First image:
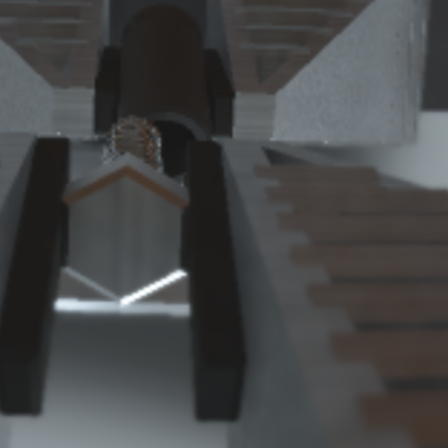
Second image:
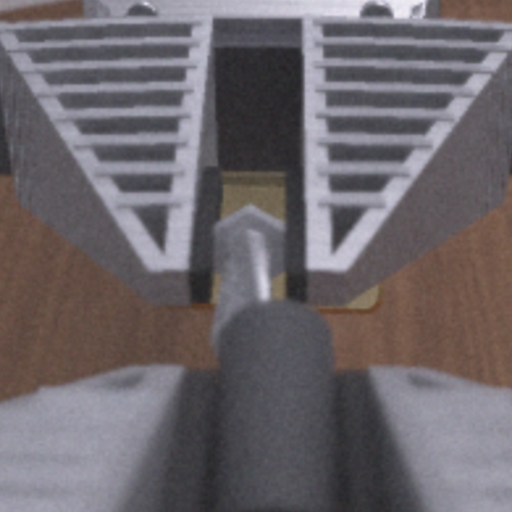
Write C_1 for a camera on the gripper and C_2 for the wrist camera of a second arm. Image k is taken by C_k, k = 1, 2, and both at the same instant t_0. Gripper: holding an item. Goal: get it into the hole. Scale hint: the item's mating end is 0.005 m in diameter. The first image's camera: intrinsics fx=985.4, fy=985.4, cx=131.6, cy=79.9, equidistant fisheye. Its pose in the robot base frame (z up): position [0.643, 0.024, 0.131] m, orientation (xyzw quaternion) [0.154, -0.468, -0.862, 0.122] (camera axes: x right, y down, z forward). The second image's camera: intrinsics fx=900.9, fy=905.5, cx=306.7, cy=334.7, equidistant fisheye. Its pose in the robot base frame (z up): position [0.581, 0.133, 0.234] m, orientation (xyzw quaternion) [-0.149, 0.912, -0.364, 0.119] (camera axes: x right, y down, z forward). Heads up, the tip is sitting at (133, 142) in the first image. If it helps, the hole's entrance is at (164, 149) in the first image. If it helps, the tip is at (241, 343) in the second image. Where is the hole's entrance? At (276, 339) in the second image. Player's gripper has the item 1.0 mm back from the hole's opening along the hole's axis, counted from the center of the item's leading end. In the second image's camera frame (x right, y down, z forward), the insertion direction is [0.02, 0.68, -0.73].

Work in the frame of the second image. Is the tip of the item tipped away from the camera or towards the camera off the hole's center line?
Towards

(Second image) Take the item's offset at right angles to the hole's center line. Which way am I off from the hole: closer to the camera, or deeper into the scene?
Deeper into the scene.

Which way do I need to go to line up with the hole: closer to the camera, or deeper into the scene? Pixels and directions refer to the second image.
Closer to the camera.

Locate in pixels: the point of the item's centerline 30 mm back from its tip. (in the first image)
(124, 234)

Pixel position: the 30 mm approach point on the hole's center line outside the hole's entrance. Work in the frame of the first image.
(168, 387)

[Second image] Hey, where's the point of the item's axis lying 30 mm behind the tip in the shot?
(250, 243)

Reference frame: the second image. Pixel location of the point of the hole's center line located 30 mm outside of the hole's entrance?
(278, 143)

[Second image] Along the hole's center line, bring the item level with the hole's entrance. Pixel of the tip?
(240, 351)

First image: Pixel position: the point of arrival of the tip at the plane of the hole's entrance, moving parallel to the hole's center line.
(133, 136)

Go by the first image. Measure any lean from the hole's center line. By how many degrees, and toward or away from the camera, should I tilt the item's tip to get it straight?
22 degrees, toward the camera.

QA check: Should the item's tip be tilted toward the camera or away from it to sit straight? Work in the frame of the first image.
The tip should be tilted 22° toward the camera.

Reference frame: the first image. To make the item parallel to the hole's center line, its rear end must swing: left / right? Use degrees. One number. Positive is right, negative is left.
0

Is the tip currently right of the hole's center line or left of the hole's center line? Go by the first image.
Left
